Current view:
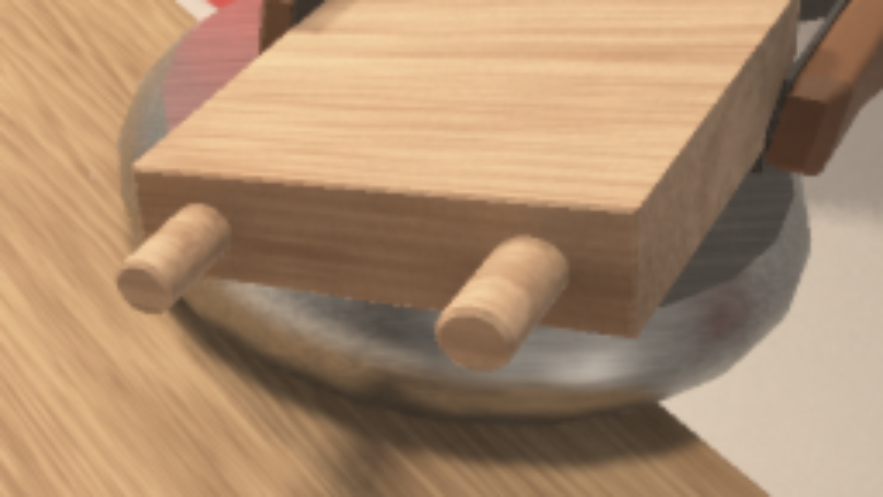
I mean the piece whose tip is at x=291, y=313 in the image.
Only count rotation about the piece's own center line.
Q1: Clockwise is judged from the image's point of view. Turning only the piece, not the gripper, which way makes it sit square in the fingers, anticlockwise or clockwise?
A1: Clockwise
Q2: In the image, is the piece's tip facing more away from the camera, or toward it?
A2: Toward
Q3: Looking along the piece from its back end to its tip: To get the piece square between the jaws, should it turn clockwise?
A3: No
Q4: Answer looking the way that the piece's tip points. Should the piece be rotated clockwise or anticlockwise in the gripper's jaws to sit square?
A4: Anticlockwise
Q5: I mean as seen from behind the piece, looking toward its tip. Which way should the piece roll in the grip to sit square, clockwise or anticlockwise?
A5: Anticlockwise
